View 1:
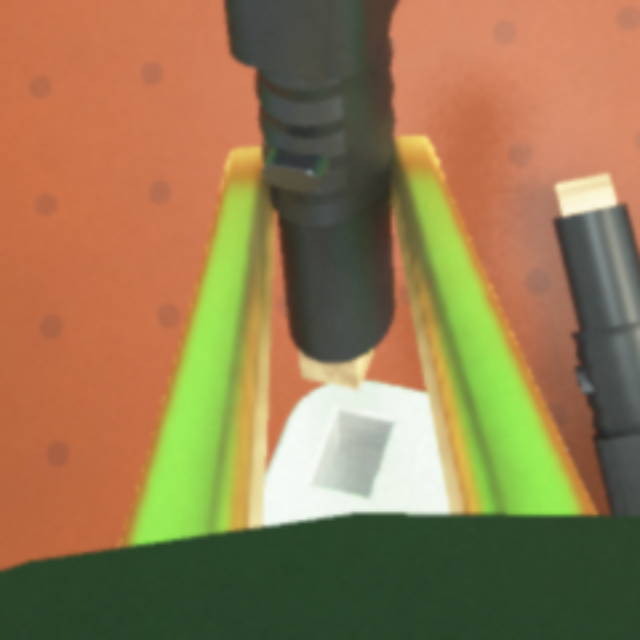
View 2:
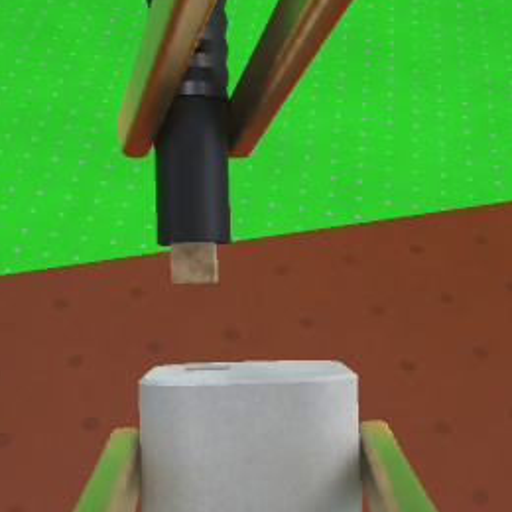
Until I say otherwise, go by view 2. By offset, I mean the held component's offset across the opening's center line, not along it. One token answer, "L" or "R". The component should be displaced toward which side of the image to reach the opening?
R
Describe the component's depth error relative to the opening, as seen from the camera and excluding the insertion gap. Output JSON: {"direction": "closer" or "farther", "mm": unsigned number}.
{"direction": "farther", "mm": 3.4}
